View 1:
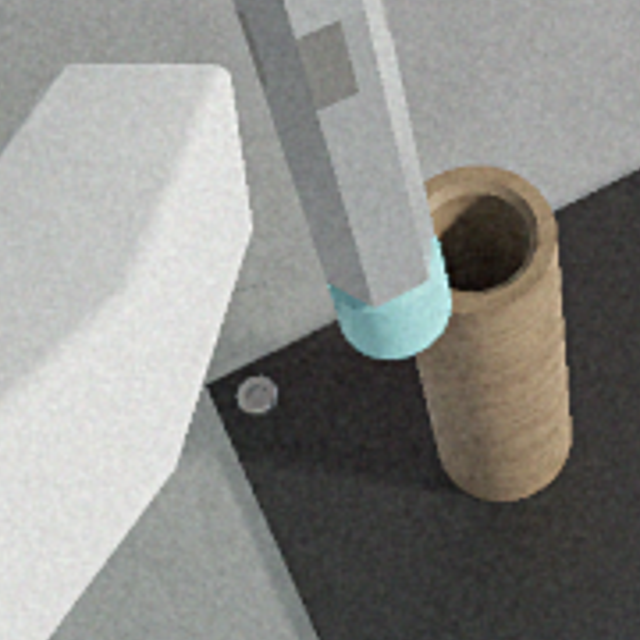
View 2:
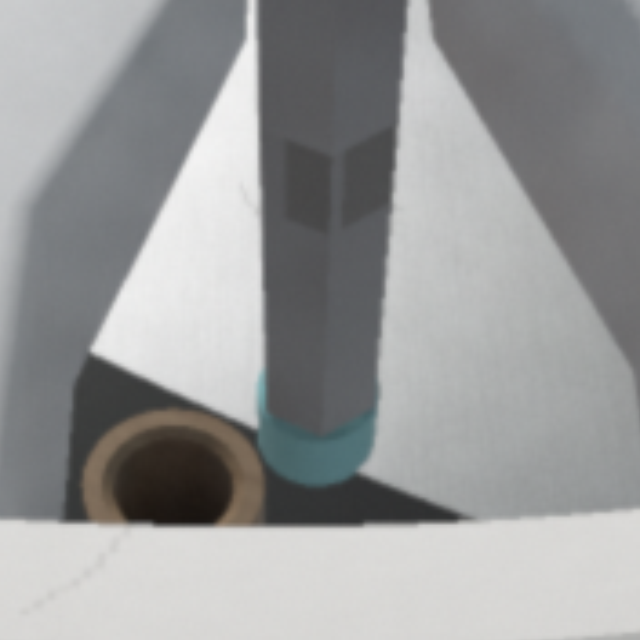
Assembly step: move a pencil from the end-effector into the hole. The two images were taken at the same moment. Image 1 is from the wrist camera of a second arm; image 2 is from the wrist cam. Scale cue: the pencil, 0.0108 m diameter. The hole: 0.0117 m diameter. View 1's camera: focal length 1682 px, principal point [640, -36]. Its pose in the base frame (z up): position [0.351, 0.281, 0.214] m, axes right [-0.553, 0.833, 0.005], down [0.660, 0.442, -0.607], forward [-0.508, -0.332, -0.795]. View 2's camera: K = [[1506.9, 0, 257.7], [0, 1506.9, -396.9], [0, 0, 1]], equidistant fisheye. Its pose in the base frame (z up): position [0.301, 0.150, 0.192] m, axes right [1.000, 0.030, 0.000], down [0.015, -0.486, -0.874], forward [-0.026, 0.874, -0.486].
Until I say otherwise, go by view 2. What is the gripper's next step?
Swing the pencil's back end 2 degrees farther from the camera, pivoting on its lower end. Shift the pencil 13.6 mm left and 0.8 mm closer to the camera. Then guide it straight in.
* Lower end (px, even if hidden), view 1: [396, 312]
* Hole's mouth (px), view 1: [473, 237]
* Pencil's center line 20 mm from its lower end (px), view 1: [366, 205]
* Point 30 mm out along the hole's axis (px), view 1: [449, 79]
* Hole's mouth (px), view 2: [173, 483]
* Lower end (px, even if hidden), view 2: [316, 439]
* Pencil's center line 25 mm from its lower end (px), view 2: [320, 302]
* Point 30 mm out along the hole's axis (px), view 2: [157, 319]
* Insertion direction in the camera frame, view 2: [0.00, 0.87, 0.49]
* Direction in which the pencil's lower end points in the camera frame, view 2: [0.01, 0.86, 0.52]
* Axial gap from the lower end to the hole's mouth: 7.3 mm
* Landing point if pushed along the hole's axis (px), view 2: [314, 474]
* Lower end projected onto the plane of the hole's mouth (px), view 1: [404, 344]
